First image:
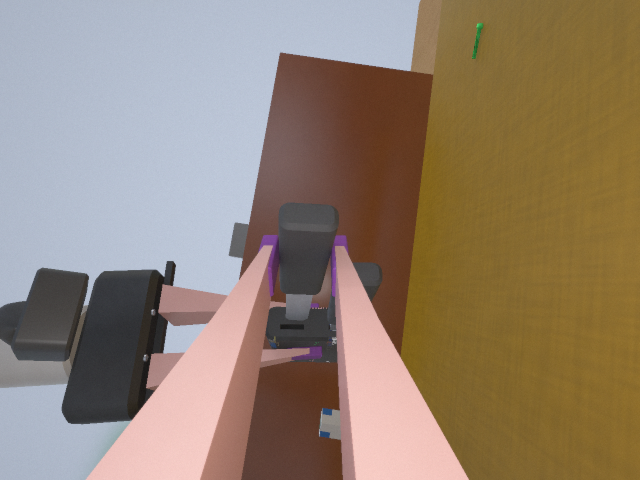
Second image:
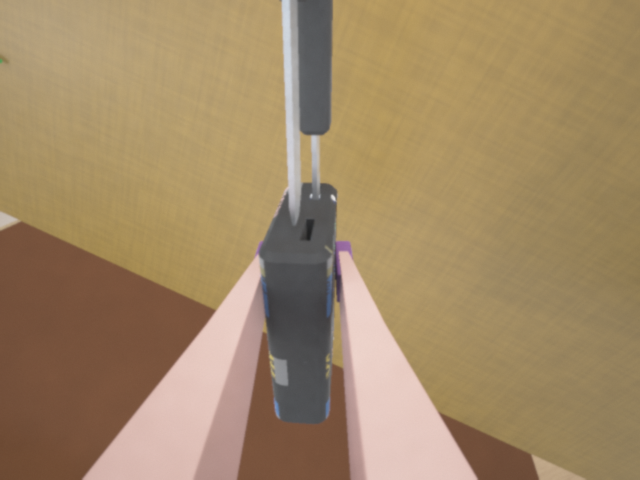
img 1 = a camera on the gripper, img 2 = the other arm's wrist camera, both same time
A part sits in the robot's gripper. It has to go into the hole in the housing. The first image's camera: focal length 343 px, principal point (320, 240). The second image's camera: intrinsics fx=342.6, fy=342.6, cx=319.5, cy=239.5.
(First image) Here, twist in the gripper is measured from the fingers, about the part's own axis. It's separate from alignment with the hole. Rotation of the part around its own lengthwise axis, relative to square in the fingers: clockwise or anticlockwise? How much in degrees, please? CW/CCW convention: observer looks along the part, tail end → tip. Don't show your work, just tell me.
0°

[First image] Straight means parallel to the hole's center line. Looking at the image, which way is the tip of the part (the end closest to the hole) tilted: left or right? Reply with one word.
left

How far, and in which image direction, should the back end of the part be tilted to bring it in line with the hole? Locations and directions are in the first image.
3° to the left

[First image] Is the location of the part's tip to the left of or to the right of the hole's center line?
right

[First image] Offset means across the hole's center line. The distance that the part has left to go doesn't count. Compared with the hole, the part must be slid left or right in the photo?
Left

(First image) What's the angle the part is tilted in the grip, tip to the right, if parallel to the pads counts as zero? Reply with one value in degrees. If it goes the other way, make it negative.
-5

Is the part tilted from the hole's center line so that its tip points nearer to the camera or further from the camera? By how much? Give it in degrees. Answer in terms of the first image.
further, 1°

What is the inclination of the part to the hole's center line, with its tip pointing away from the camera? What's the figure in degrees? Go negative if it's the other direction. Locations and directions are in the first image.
1

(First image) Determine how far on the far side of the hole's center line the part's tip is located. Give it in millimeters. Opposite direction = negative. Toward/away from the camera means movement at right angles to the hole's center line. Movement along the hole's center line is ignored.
4.6

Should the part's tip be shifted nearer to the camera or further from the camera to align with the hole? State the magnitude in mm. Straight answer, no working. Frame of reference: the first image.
nearer, 4.6 mm
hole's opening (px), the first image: (292, 326)
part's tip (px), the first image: (296, 319)
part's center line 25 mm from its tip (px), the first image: (297, 309)
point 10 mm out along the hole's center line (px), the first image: (291, 323)
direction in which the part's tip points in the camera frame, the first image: [-0.09, 0.48, 0.87]
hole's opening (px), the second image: (308, 228)
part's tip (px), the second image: (295, 220)
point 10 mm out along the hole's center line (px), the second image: (307, 204)
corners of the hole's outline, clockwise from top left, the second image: (306, 218), (314, 218), (310, 240), (300, 239)
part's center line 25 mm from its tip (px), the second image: (294, 155)
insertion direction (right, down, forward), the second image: [0.00, 0.86, 0.50]
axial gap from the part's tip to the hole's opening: 1.9 mm
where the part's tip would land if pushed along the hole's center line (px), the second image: (296, 224)
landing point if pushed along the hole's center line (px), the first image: (296, 320)

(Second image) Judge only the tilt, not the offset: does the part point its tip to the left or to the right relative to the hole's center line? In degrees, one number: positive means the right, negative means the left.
-1
